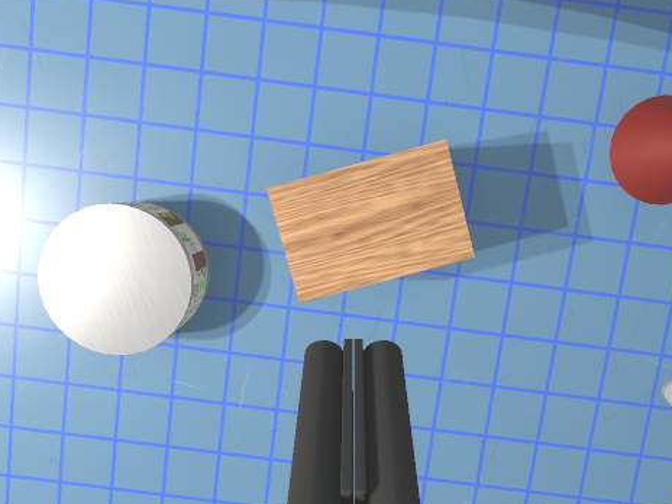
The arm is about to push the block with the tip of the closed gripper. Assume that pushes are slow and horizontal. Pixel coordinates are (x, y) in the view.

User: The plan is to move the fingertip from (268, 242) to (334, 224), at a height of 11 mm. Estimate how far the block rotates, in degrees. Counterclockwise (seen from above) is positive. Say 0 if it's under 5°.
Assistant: 0
